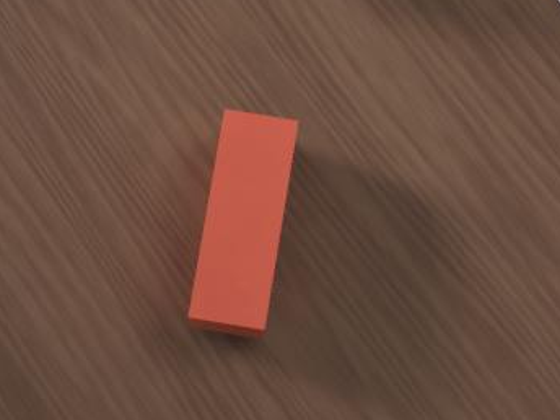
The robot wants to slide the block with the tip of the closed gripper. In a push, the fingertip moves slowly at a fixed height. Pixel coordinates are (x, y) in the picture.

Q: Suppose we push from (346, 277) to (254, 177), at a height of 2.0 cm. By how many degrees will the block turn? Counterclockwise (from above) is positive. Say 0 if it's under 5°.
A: 33
